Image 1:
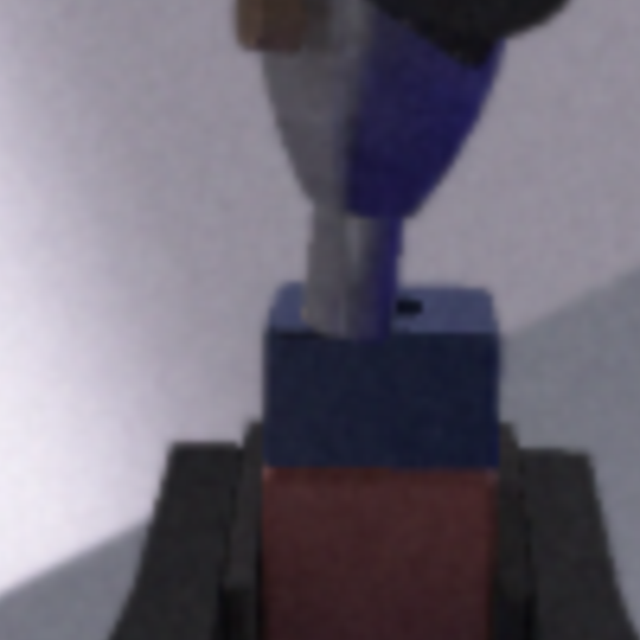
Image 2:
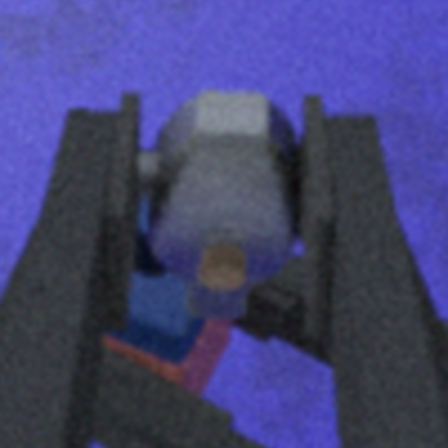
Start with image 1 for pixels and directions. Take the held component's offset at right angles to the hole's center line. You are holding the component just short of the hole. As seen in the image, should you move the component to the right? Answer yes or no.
Yes

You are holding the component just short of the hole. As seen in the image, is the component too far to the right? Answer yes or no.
No

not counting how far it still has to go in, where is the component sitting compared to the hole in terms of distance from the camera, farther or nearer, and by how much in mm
nearer, 9 mm

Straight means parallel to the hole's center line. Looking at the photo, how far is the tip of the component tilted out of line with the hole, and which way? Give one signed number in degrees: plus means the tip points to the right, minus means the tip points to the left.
-5°

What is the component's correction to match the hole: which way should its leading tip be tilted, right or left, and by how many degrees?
Right, 5 degrees
